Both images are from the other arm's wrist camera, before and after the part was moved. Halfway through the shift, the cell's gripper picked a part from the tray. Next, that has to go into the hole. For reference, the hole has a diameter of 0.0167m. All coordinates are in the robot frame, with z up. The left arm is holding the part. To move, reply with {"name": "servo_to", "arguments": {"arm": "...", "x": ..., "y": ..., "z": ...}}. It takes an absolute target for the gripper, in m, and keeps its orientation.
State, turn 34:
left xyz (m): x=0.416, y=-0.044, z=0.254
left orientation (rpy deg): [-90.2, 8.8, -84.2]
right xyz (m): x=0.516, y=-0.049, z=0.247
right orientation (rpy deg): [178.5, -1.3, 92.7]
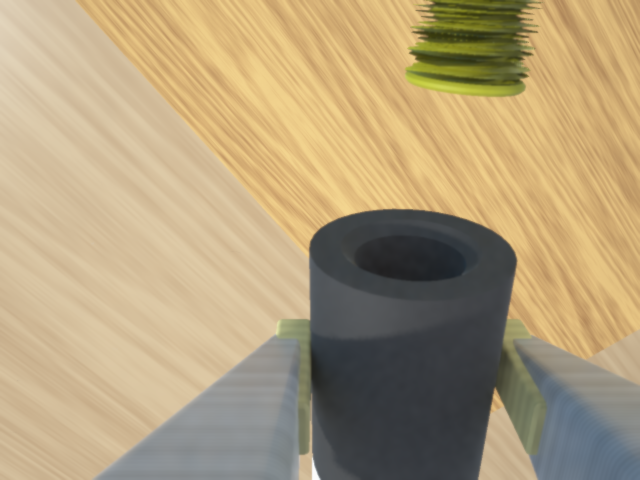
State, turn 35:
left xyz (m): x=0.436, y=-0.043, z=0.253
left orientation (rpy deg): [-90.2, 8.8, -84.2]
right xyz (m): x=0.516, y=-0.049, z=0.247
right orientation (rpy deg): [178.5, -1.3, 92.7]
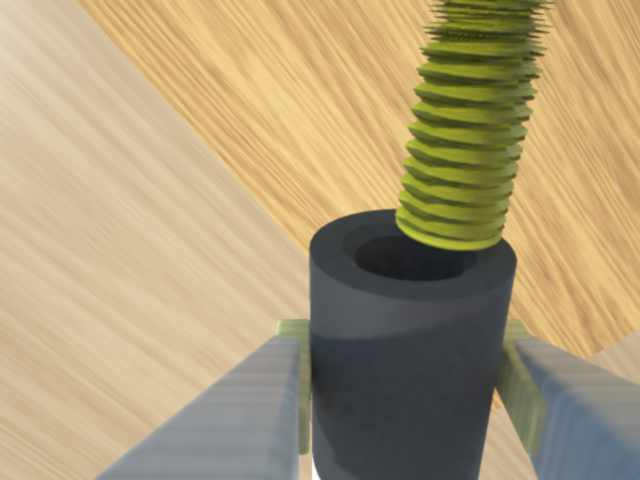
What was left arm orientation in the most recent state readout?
[-90.2, 8.8, -84.2]
